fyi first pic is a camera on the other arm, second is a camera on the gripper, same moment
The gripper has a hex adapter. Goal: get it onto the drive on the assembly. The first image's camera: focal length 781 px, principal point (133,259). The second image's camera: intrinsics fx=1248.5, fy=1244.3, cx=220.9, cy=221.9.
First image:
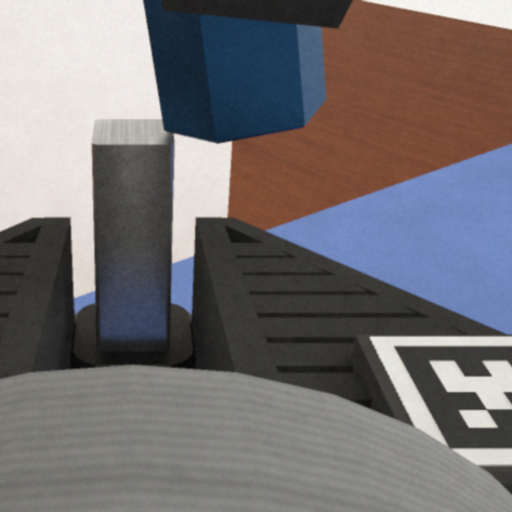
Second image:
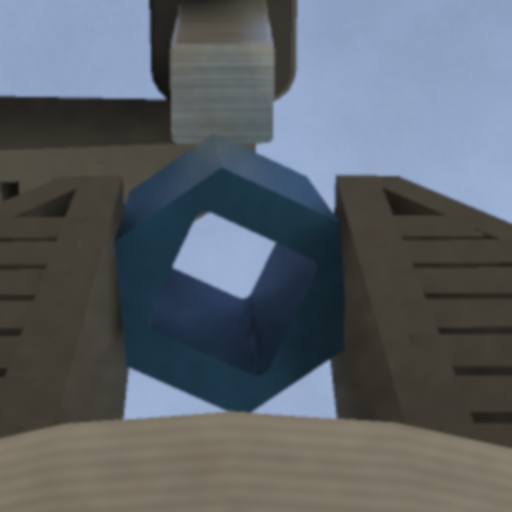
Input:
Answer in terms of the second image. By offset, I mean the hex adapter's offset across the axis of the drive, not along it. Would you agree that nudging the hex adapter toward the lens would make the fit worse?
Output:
No

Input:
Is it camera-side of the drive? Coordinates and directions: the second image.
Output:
No.

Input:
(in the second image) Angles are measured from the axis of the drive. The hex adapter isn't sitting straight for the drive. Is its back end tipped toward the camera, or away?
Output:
Toward

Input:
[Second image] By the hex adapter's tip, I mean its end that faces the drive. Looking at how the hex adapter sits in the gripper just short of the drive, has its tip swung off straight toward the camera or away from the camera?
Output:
Its tip has swung 10° away from the camera.

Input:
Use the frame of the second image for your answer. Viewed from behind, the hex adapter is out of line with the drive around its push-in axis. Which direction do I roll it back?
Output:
Counterclockwise

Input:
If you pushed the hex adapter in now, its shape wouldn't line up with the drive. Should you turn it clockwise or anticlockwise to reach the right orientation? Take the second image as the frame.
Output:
Turn it anticlockwise.

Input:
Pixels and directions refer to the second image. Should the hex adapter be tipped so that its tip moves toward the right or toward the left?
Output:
Its tip should move toward the right.

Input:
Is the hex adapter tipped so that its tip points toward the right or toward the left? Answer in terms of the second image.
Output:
Its tip points toward the left.
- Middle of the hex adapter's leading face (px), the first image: (245,117)
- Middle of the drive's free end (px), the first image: (133,131)
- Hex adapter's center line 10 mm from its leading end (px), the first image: (235,30)
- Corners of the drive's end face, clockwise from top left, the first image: (94,119), (171,119), (175,144), (91,144)
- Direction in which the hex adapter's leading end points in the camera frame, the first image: [0.17, 0.89, 0.42]
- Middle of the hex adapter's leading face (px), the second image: (222,233)
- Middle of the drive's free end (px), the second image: (222,94)
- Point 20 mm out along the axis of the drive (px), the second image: (221,156)
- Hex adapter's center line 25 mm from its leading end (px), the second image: (232,293)
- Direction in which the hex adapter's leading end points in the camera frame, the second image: [-0.03, -0.17, 0.98]
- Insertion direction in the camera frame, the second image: [0.00, -0.34, 0.94]
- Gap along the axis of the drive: 1.7 mm
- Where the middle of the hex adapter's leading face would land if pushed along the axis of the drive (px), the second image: (222,227)
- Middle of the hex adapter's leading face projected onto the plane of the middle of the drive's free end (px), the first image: (244,131)
